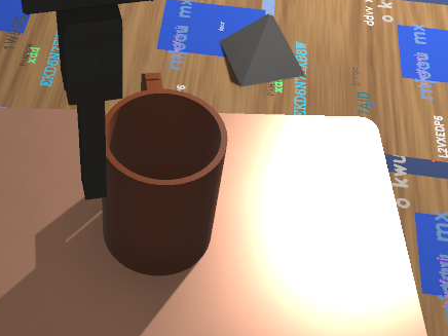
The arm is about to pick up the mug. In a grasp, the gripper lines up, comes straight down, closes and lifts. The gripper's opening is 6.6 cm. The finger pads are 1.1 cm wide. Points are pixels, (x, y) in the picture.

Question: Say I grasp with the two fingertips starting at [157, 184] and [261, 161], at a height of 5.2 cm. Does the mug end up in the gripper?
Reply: Yes.
